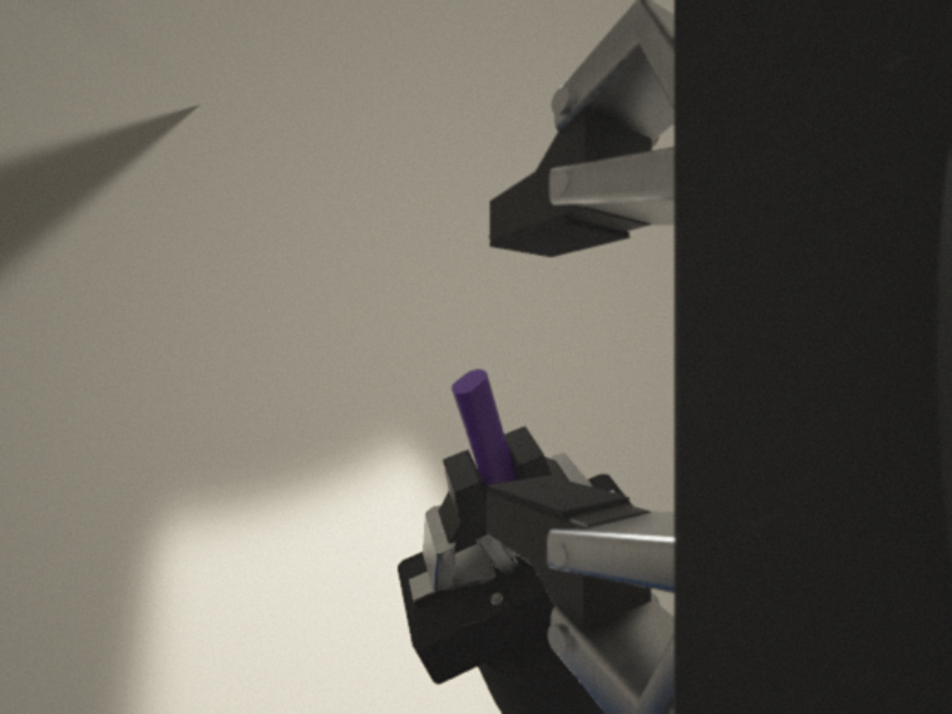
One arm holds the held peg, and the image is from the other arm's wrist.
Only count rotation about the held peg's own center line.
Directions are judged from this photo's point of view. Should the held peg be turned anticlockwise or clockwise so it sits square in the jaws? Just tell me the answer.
clockwise

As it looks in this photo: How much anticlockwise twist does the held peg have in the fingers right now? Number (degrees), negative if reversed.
27

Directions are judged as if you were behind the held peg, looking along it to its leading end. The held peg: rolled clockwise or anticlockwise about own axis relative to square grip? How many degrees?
clockwise, 27 degrees

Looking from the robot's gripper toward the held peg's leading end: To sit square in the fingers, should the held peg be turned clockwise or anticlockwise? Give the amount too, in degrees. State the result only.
anticlockwise, 27 degrees
